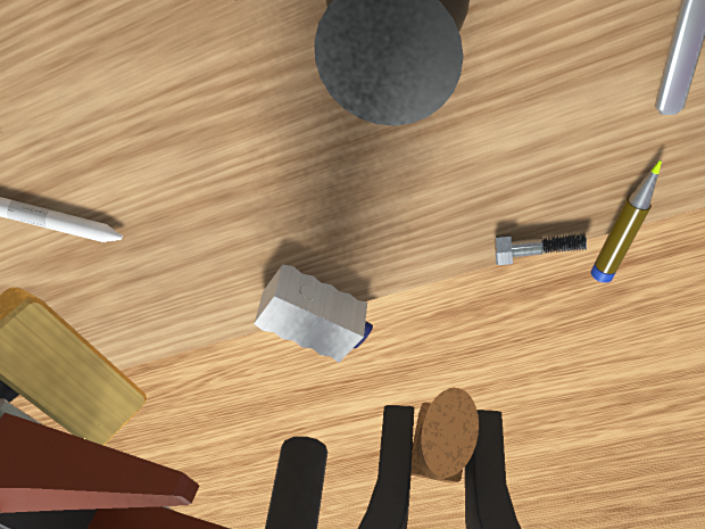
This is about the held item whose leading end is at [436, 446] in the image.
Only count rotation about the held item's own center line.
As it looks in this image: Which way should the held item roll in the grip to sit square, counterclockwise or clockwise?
counterclockwise
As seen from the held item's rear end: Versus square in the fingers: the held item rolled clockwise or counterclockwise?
clockwise
